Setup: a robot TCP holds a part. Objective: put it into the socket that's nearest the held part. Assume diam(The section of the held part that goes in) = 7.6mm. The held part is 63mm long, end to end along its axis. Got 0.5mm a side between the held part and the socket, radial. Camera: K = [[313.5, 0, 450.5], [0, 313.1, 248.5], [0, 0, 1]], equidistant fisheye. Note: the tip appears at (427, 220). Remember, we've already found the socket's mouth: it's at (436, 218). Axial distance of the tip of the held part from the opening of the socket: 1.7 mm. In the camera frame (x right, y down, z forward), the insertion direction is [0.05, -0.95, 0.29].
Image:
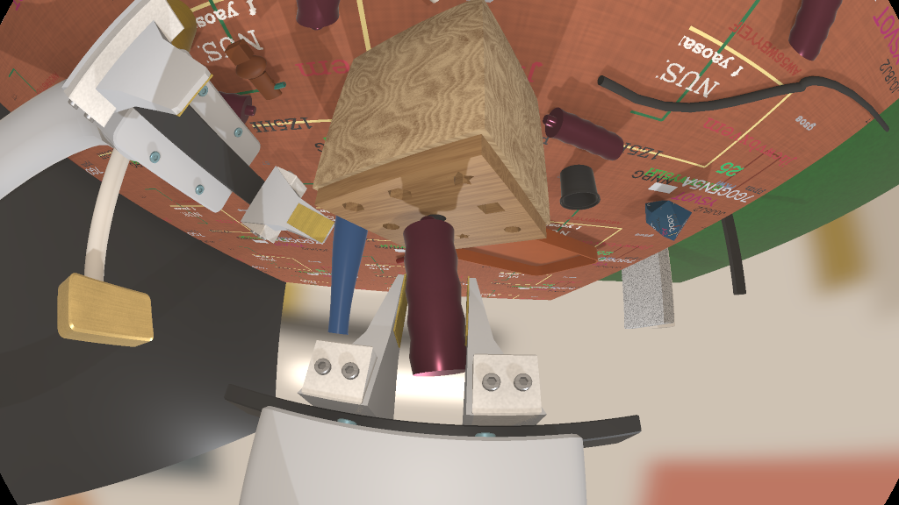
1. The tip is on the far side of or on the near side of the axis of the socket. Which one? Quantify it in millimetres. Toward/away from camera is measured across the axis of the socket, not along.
1.2 mm to the near side

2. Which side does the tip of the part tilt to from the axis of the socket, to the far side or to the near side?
far side

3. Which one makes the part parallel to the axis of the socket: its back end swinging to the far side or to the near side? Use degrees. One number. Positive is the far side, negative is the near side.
12
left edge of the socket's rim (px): (426, 217)
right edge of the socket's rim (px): (446, 218)
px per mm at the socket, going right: 2.3
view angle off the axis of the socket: 67°
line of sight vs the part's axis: 56°
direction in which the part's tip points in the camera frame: [-0.10, -0.88, 0.47]
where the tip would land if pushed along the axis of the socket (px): (428, 216)
